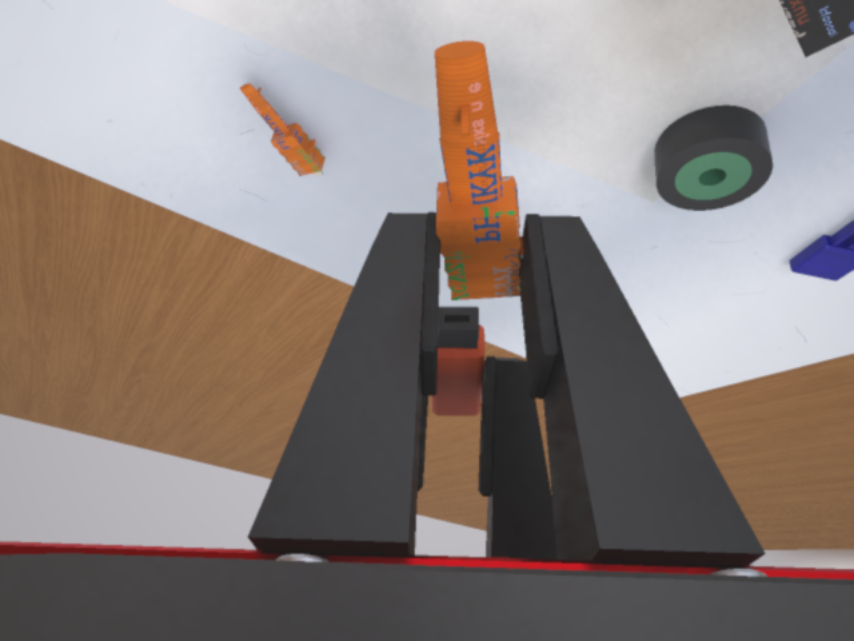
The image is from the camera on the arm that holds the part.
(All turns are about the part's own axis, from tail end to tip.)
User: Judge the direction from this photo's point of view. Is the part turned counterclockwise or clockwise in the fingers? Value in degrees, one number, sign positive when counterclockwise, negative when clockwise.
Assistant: 1
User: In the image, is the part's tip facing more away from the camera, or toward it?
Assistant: away
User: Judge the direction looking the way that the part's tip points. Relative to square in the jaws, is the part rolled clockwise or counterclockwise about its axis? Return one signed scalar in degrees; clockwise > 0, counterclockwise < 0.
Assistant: -1
